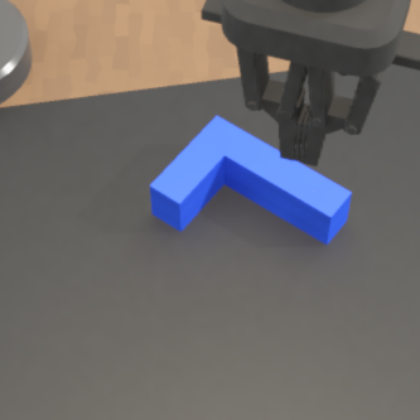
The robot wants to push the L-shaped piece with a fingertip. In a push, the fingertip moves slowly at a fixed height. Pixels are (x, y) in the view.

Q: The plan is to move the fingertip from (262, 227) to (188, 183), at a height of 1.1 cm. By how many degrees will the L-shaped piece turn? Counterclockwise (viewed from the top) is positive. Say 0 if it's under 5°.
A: -18

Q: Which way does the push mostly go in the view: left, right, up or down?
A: left
